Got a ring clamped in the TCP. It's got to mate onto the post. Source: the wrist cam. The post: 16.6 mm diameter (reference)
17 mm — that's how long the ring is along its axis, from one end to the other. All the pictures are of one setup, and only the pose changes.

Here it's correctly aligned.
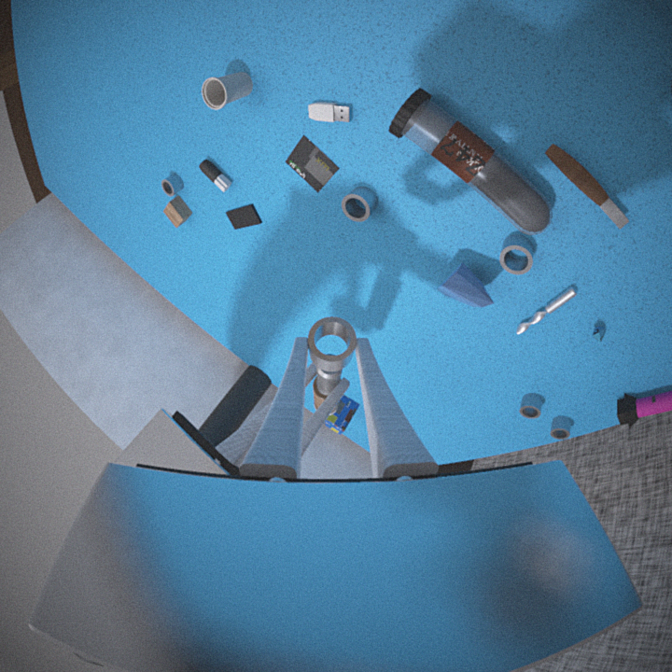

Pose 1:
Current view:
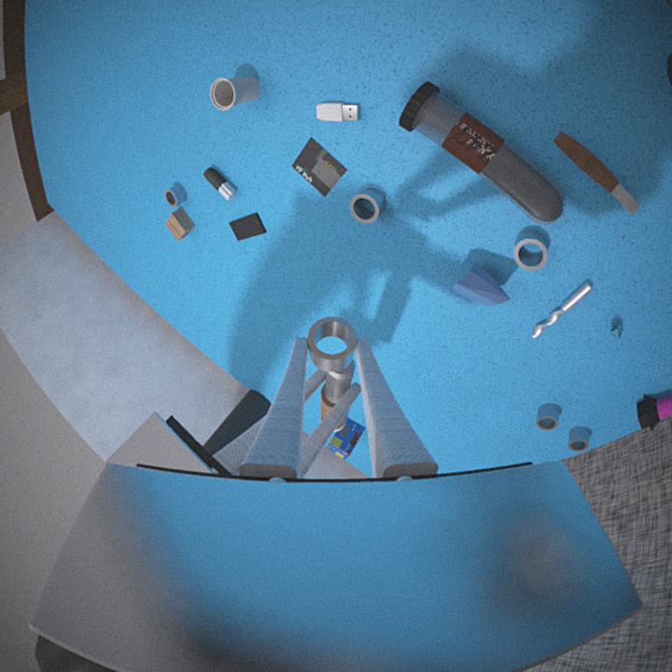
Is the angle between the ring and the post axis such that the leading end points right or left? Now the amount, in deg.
Right, 1°

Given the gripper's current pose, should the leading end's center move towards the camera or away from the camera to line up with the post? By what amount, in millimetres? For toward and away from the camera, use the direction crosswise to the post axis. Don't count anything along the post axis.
Towards, 3 mm

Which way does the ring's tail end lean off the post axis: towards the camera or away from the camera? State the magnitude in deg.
Towards, 2°

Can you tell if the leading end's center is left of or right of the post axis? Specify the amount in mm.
Left, 6 mm
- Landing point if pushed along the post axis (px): (330, 358)
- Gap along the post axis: 9 mm

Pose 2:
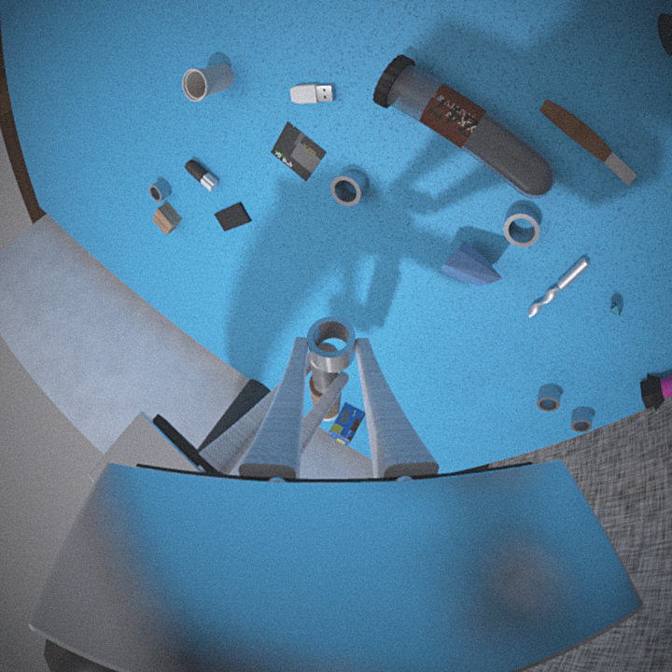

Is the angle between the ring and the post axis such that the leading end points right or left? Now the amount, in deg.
Right, 3°

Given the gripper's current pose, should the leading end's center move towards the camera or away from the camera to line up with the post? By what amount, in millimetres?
0 mm

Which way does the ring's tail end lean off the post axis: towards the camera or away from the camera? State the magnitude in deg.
Away, 6°

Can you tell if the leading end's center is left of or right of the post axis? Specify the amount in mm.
Right, 5 mm
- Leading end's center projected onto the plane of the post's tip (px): (332, 353)
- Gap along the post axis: 1 mm

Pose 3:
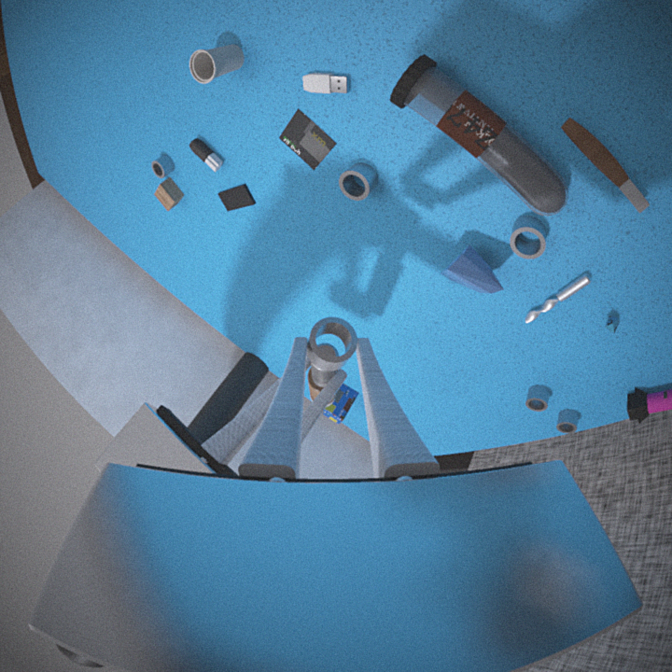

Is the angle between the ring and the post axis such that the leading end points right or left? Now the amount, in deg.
Left, 7°

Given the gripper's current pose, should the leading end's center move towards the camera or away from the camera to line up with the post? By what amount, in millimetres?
Towards, 1 mm

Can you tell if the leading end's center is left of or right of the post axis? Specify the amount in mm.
Right, 2 mm
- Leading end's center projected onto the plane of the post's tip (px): (328, 353)
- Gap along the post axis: 7 mm

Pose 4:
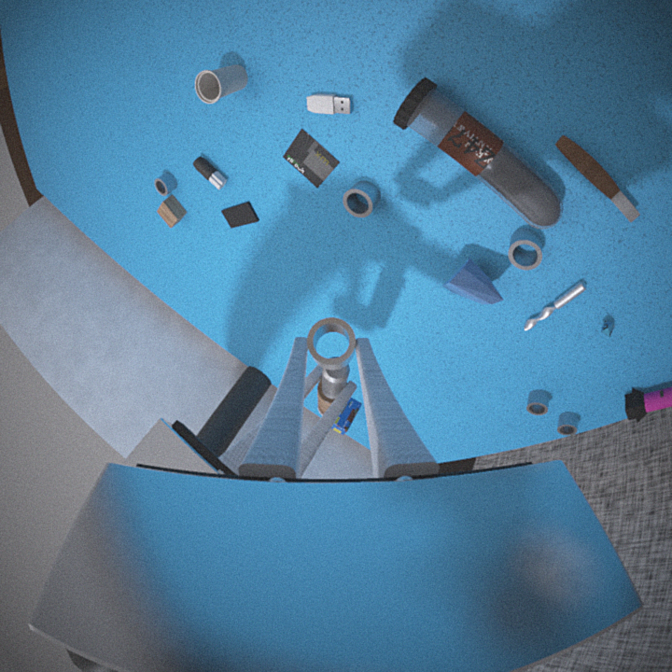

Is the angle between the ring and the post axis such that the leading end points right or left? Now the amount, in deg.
Right, 4°

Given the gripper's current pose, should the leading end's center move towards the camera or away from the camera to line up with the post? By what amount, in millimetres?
Towards, 6 mm

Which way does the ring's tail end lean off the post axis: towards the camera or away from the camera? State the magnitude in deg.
Towards, 8°

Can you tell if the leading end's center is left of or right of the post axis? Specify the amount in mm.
Left, 3 mm
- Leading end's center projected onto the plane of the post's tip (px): (331, 358)
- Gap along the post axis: 18 mm

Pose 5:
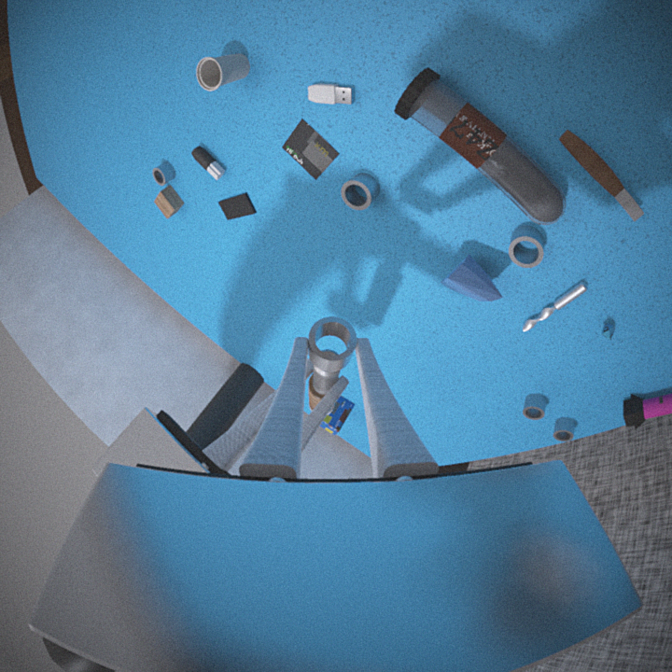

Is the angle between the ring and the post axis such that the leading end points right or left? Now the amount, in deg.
Left, 1°

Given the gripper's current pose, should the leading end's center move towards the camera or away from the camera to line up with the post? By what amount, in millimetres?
Towards, 3 mm

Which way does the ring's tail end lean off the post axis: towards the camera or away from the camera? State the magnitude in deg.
Away, 2°

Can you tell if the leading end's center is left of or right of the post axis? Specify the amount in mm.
0 mm
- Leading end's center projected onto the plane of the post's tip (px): (329, 356)
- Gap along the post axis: 9 mm

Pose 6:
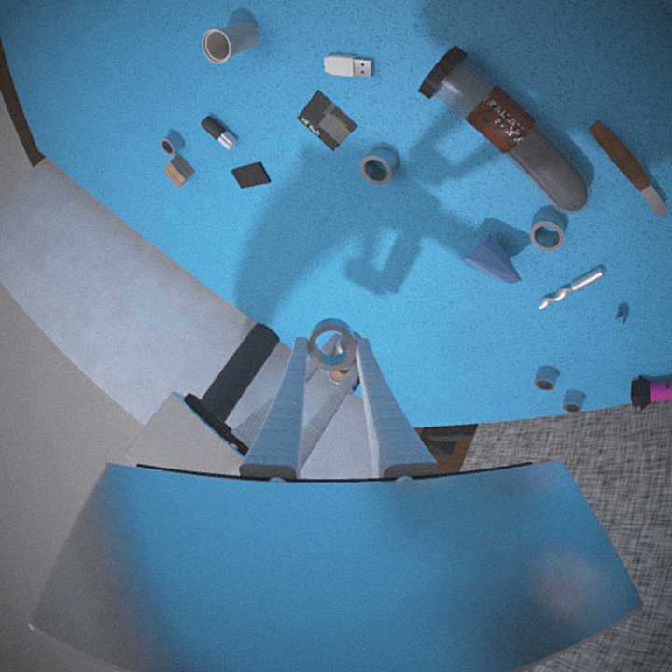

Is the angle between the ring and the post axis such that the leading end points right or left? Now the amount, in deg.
Right, 2°

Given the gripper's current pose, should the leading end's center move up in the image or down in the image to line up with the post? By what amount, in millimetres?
0 mm

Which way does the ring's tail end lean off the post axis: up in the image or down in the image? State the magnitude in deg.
Down, 29°

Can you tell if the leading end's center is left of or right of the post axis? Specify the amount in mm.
Left, 11 mm
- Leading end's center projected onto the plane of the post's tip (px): (331, 344)

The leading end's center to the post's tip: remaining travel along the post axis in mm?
Hard to tell when looking along the axis: about 0 to 17 mm. A look from the side would settle it.

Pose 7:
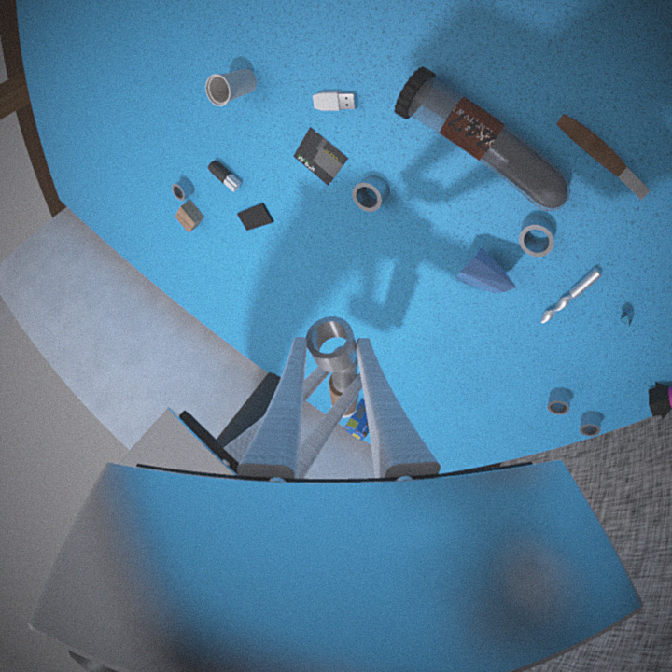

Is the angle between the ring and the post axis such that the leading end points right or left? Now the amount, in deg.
Right, 10°

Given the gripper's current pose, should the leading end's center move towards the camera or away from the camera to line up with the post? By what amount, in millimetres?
Away, 1 mm

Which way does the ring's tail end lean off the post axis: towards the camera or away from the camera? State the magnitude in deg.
Away, 5°

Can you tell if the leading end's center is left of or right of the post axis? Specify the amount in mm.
Left, 5 mm
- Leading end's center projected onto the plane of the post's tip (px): (336, 359)
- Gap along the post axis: 12 mm
